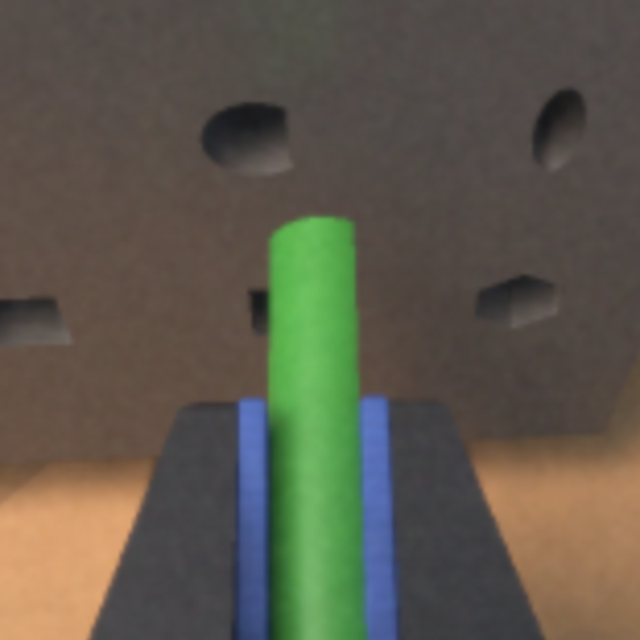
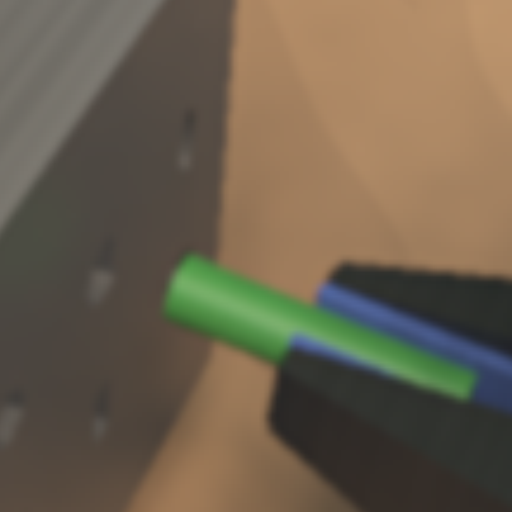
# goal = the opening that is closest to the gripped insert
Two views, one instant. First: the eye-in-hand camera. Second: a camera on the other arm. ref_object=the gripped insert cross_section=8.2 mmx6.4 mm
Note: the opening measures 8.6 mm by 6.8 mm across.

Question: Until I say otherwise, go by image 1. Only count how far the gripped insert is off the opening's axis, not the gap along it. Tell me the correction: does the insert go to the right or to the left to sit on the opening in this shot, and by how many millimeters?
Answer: To the left, 4.8 millimeters
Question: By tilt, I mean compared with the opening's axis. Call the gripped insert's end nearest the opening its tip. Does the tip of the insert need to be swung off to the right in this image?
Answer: No.
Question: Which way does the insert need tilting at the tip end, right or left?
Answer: Left
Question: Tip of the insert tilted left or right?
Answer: Right
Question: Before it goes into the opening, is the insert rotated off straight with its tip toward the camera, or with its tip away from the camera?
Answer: It's rotated with its tip toward the camera.
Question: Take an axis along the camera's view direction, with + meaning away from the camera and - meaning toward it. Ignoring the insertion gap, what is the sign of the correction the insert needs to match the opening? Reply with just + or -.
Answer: -
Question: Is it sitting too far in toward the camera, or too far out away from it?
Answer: Too far out away from it
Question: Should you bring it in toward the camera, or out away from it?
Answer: In toward the camera
